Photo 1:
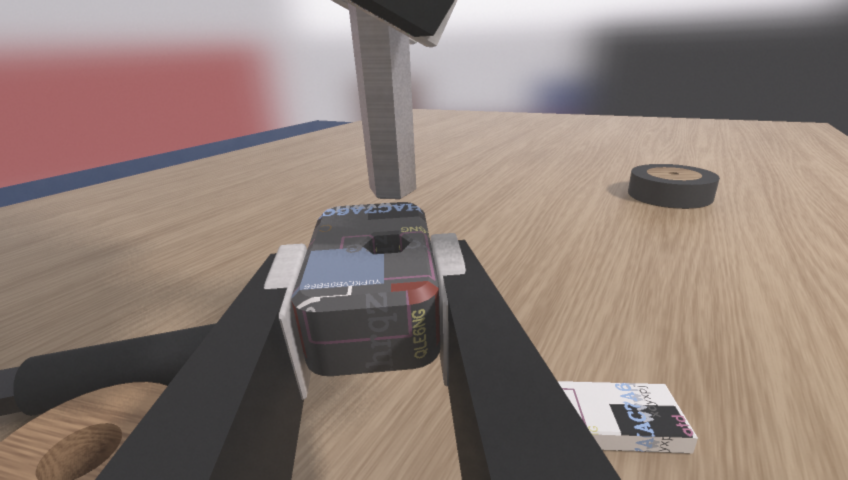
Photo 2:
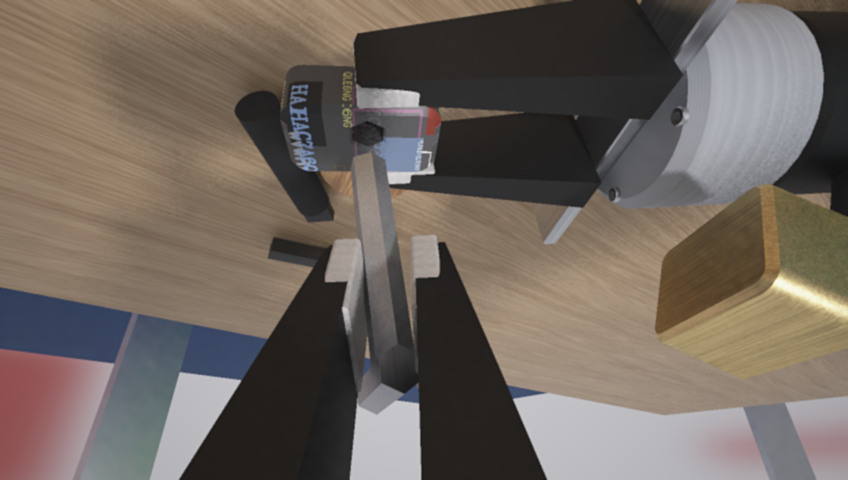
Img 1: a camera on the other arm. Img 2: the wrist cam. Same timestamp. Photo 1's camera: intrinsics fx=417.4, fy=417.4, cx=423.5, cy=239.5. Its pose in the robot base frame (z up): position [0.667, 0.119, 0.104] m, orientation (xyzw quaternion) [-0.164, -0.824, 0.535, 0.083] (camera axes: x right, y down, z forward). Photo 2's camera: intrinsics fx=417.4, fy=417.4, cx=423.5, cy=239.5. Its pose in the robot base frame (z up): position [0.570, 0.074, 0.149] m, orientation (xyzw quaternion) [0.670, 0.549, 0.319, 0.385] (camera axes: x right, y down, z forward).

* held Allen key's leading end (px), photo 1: [393, 190]
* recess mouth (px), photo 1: [386, 241]
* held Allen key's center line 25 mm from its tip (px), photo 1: [381, 48]
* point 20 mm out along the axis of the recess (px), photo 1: [377, 144]
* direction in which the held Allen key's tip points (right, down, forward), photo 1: [0.03, 0.83, 0.55]
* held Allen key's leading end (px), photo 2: [367, 162]
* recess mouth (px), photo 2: [367, 135]
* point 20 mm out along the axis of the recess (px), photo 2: [368, 197]
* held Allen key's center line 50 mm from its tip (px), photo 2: [393, 364]
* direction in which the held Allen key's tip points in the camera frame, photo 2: [-0.16, -0.87, 0.47]
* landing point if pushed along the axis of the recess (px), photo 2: [367, 130]
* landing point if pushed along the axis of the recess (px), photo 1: [396, 240]

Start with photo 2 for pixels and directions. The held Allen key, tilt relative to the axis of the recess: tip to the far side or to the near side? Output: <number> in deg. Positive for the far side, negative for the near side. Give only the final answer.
0

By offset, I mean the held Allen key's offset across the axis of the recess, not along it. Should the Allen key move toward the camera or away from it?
away

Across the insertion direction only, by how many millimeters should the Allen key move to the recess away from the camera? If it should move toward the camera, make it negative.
+2.1 mm

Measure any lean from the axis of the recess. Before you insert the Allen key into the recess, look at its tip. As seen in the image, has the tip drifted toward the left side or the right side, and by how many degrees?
The left side, 6 degrees

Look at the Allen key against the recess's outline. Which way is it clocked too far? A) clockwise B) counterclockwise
A

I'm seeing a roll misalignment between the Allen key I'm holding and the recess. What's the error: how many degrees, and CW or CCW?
12° CW
